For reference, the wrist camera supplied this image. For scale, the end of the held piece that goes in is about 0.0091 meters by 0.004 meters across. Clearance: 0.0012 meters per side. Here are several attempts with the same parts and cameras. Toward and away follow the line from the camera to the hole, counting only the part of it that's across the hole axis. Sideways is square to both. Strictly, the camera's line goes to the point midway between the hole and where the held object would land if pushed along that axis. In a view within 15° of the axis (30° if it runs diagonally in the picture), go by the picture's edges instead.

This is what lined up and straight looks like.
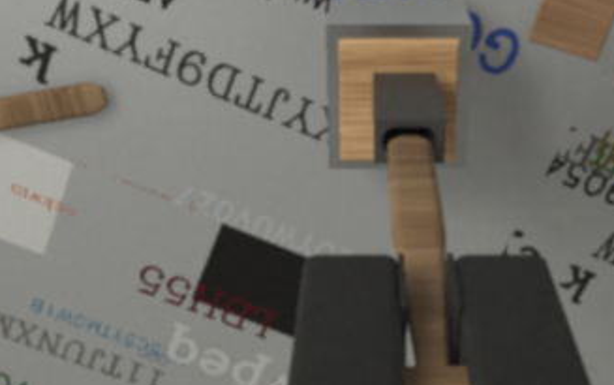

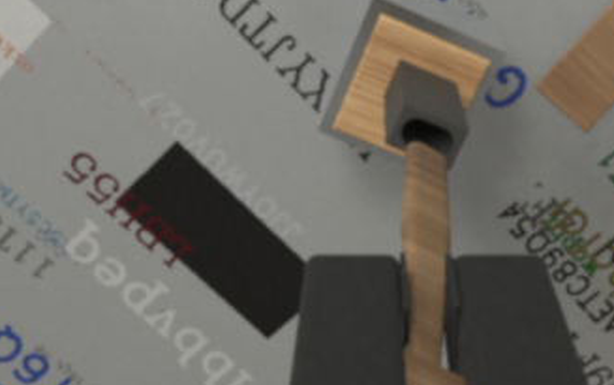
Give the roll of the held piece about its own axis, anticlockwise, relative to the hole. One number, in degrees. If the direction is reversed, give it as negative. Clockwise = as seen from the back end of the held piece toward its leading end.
-6
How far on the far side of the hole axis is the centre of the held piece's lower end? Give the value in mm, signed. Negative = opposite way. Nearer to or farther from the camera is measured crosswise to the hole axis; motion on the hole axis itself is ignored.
2.7
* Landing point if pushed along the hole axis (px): (425, 150)
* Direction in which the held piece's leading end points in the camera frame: [0.05, -0.43, 0.90]

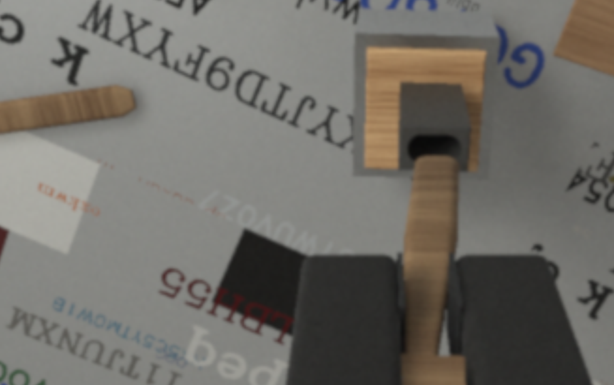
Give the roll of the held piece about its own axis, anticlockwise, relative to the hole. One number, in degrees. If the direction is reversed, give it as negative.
1
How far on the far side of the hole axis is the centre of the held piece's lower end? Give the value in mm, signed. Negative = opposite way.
2.0
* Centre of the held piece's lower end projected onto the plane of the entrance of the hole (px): (436, 157)
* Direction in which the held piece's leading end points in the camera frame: [0.08, -0.41, 0.91]

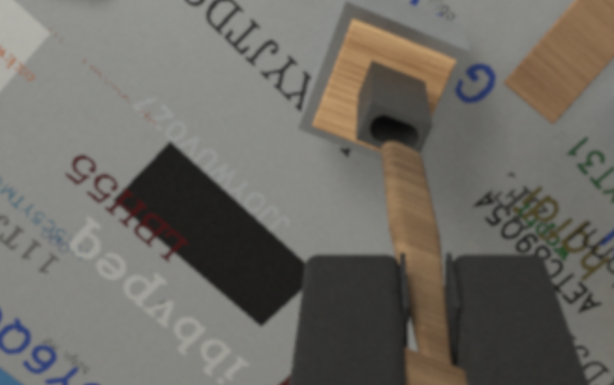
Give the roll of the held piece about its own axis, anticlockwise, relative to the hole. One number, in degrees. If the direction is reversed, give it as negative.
-3
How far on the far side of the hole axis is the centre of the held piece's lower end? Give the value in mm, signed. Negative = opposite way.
-2.5
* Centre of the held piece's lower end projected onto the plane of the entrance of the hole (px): (398, 121)
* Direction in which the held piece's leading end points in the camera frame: [-0.02, -0.44, 0.90]

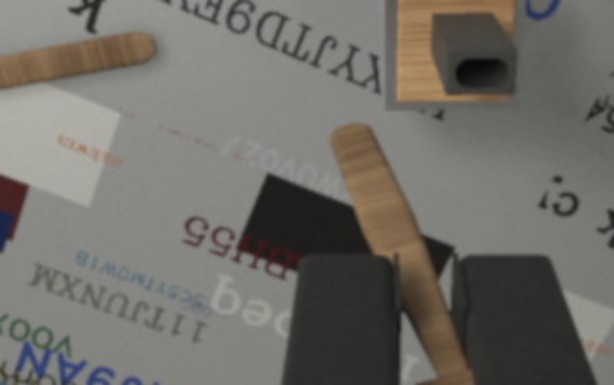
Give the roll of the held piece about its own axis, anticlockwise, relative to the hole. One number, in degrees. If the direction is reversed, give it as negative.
12
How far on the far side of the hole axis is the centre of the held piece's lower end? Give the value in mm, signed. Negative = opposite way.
0.3
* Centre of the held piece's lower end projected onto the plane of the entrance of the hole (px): (347, 112)
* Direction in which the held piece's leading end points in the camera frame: [-0.17, -0.49, 0.86]

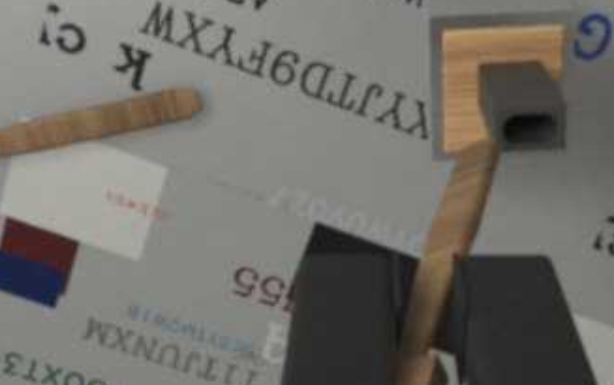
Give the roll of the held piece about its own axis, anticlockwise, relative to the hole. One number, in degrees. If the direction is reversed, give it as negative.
22
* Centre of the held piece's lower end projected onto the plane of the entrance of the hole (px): (481, 140)
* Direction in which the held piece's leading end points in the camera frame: [0.20, -0.45, 0.87]

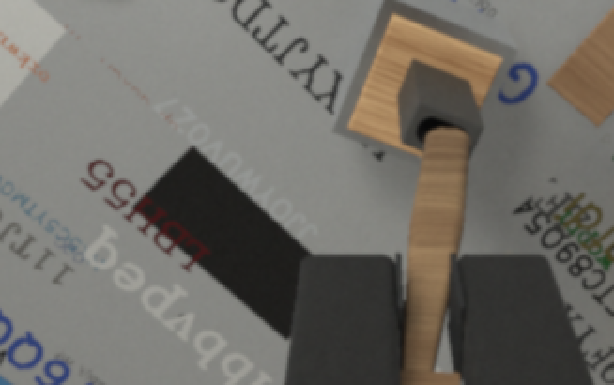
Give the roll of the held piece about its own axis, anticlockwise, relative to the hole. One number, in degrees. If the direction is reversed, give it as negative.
21
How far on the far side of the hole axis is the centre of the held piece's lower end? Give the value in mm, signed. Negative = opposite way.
-1.1
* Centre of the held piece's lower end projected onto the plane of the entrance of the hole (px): (447, 129)
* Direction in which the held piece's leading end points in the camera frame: [0.11, -0.48, 0.87]

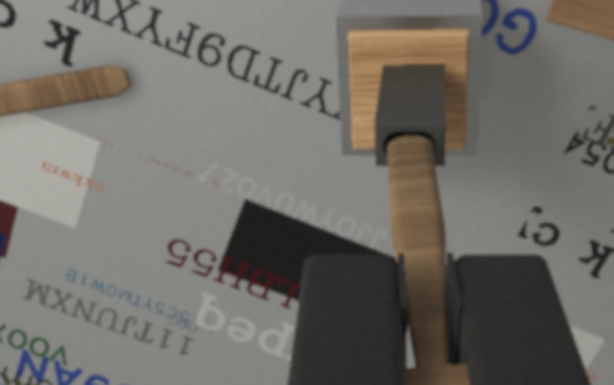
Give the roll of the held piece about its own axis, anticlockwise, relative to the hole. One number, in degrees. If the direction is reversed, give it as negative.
3
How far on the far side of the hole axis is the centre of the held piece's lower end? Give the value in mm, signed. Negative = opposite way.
-2.1
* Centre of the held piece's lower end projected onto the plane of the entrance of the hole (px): (409, 136)
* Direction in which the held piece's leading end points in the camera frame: [0.00, -0.46, 0.89]
